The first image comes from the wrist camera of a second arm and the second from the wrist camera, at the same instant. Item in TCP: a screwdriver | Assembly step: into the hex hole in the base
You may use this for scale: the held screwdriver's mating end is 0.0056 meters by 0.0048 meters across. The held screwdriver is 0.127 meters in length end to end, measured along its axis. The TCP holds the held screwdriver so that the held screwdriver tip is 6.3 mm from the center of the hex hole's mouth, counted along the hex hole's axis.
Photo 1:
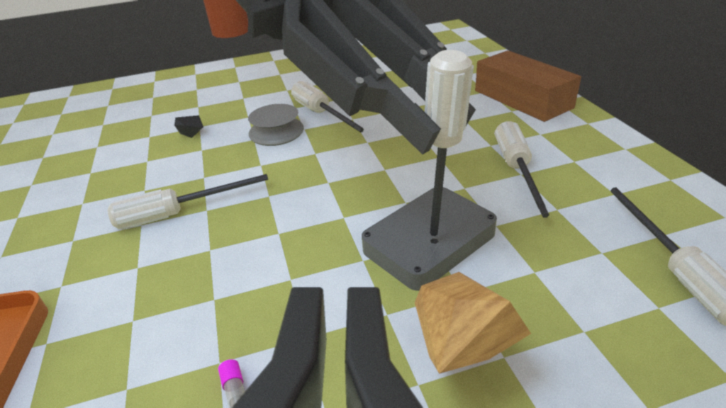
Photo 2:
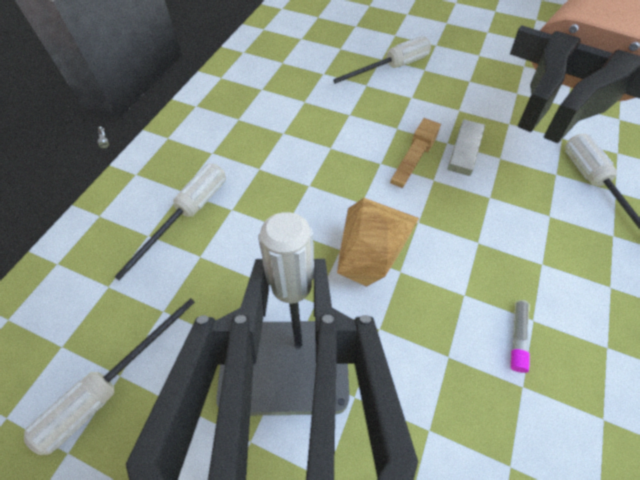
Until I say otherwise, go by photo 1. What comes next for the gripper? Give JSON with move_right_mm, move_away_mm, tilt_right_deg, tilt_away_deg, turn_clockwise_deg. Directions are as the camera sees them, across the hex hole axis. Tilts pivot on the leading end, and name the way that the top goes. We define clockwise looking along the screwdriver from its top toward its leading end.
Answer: {"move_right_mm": 0.6, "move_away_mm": 0.1, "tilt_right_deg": -3, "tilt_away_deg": 3, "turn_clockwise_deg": 0}
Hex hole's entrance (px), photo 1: [434, 240]
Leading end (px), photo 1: [433, 233]
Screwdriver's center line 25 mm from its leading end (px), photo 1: [436, 206]
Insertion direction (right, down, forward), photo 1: [0.07, 0.79, 0.60]
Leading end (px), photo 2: [298, 342]
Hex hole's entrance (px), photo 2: [298, 344]
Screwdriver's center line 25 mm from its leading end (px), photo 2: [296, 327]
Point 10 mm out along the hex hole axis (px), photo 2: [297, 340]
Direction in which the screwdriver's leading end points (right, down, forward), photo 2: [0.00, 0.59, 0.81]
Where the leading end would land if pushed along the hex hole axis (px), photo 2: [298, 345]
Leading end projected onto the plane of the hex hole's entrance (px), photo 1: [433, 240]

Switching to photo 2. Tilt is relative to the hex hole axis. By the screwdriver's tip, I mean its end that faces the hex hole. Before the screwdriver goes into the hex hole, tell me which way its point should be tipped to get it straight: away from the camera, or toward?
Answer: Away
